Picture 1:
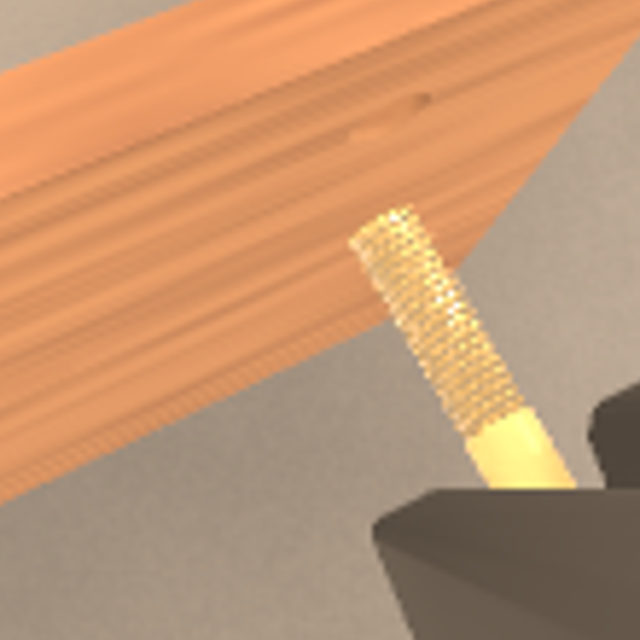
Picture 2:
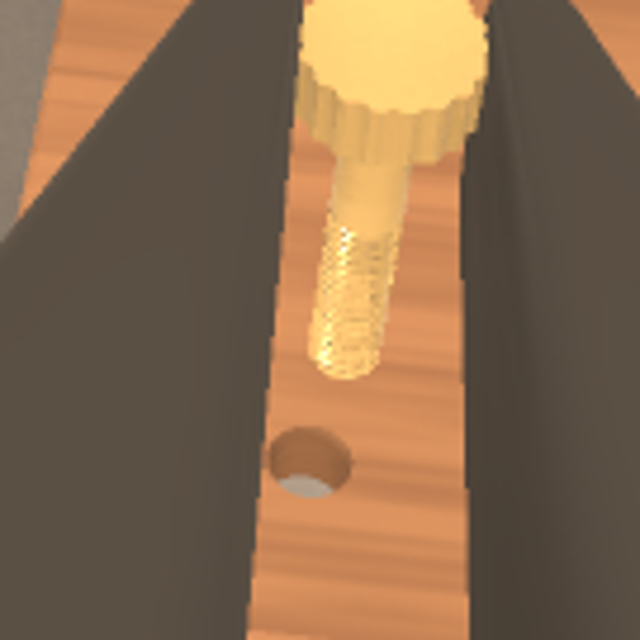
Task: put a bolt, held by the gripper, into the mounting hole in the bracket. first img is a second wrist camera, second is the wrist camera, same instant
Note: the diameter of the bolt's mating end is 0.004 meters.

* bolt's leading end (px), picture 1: x=380, y=224
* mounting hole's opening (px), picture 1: x=390, y=117
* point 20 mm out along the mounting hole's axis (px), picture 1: x=591, y=459
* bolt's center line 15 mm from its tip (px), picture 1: x=524, y=472
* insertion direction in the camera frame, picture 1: [-0.50, -0.85, 0.14]
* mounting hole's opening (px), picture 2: x=309, y=461
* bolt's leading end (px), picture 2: x=343, y=351
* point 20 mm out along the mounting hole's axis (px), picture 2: x=346, y=226
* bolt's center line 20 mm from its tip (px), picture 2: x=383, y=107
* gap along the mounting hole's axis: 3.5 mm
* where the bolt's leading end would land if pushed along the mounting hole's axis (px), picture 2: x=337, y=390
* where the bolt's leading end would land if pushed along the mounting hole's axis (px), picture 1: x=346, y=166
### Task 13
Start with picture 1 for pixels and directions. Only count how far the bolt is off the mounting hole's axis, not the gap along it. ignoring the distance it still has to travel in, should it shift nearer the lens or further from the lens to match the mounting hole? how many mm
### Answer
nearer the lens, 4.0 mm
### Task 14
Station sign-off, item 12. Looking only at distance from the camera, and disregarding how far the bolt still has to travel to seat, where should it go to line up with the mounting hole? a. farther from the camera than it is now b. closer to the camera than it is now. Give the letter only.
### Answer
b
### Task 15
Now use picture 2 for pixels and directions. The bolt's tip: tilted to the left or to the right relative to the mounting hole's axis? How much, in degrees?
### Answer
0°
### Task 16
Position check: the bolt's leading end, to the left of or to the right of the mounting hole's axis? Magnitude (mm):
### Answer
right, 0.9 mm
